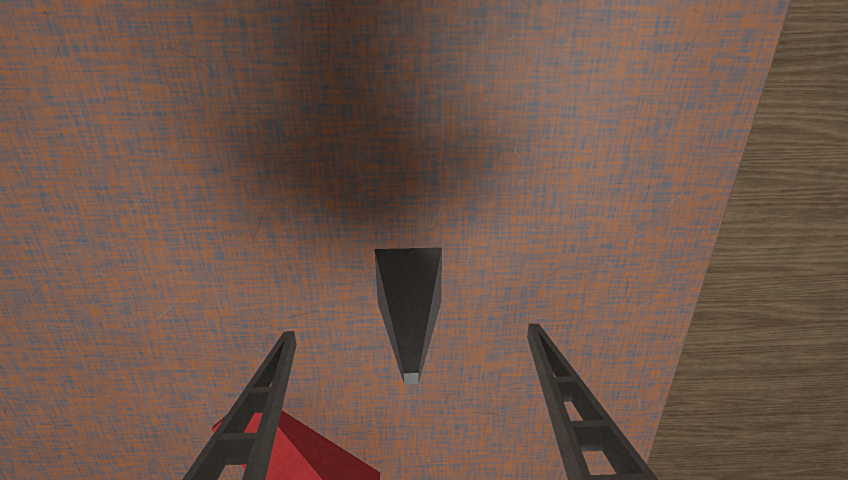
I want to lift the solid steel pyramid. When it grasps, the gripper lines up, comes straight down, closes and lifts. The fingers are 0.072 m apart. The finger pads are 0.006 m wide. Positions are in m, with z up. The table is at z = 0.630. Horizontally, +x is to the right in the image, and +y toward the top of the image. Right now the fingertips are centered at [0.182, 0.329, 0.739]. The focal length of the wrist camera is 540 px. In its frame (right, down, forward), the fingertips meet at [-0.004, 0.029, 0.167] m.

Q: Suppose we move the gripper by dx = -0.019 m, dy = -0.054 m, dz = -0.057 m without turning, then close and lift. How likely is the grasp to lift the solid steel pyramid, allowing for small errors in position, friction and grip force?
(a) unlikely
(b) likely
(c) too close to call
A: b

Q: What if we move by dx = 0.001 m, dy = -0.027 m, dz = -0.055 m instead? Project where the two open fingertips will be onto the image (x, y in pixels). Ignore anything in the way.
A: [326, 301] and [496, 296]

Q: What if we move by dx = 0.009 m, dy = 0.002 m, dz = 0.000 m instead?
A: [323, 331] and [556, 323]
